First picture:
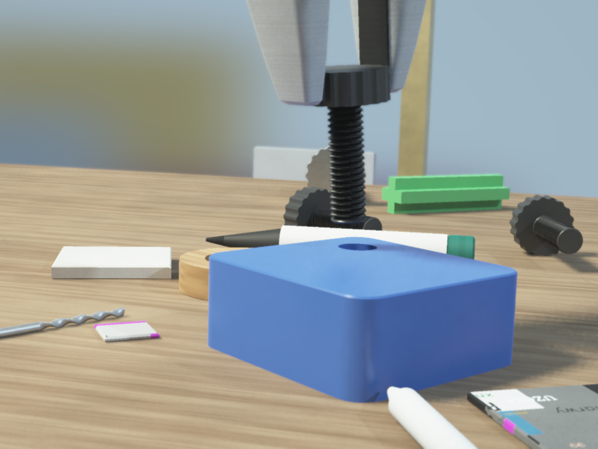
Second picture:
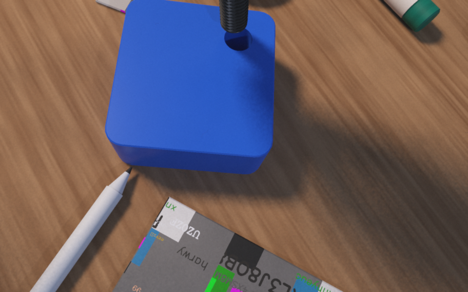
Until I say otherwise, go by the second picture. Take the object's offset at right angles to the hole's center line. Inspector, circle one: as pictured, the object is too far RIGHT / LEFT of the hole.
Left

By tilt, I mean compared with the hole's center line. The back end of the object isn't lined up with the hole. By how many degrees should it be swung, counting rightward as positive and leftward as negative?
+6°

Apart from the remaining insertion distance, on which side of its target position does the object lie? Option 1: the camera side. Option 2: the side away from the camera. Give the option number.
2

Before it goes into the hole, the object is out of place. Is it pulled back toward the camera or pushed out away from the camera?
Pushed out

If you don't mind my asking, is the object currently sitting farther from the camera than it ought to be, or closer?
farther
